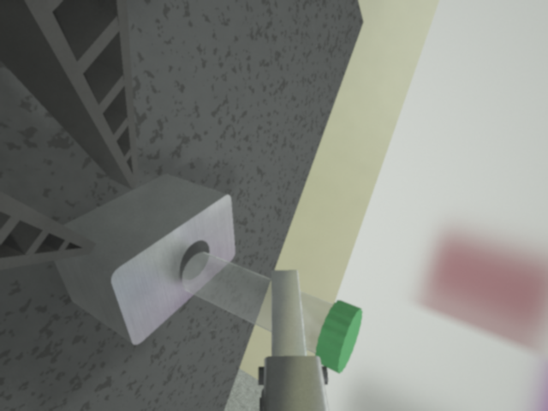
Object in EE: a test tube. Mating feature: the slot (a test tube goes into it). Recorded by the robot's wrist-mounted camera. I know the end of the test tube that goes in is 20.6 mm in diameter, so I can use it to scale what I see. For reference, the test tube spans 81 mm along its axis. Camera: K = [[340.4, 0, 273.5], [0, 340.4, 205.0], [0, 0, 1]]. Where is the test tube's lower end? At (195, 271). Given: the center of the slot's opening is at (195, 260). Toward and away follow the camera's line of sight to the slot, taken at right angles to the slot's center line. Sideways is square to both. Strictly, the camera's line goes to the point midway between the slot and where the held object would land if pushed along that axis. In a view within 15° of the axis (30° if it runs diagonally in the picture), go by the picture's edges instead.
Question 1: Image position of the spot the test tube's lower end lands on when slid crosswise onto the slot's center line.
(201, 262)

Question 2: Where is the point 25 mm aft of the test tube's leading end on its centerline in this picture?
(235, 288)

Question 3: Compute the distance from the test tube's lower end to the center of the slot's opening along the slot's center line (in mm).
3.9

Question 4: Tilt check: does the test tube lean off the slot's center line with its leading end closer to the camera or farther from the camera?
Farther

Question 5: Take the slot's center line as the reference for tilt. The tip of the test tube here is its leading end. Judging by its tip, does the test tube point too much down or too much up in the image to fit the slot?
down

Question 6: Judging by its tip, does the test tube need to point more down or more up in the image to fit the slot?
up

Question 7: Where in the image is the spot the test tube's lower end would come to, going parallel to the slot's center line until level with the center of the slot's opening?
(190, 268)

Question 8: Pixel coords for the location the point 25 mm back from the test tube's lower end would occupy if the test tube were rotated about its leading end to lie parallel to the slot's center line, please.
(235, 290)

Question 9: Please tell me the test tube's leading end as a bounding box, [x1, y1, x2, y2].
[182, 253, 208, 288]

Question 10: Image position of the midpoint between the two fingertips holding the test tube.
(283, 302)

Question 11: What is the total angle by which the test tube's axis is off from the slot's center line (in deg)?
2.7
